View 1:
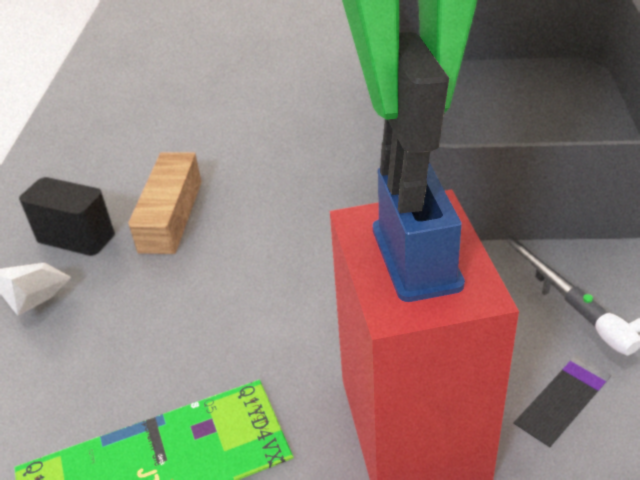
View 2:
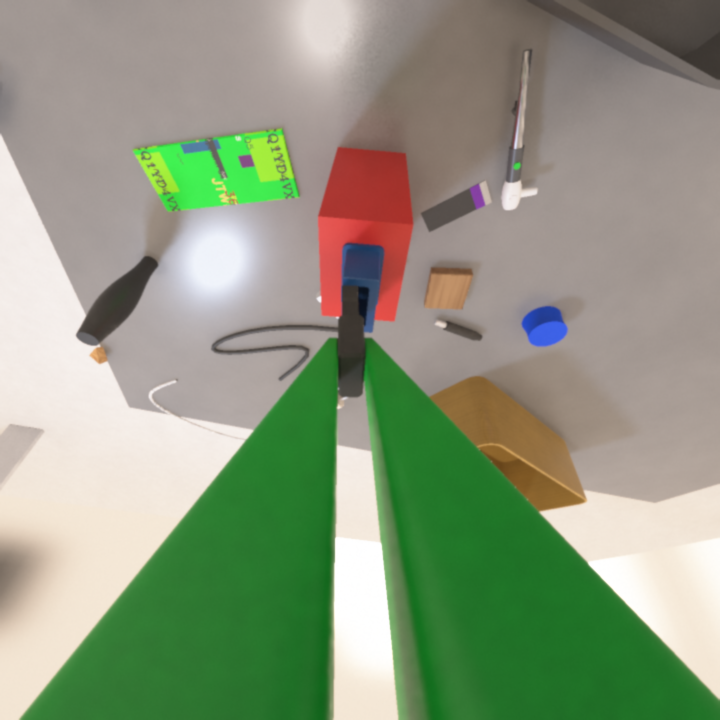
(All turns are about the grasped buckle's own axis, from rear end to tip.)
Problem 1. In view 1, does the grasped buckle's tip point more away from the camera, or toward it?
Away
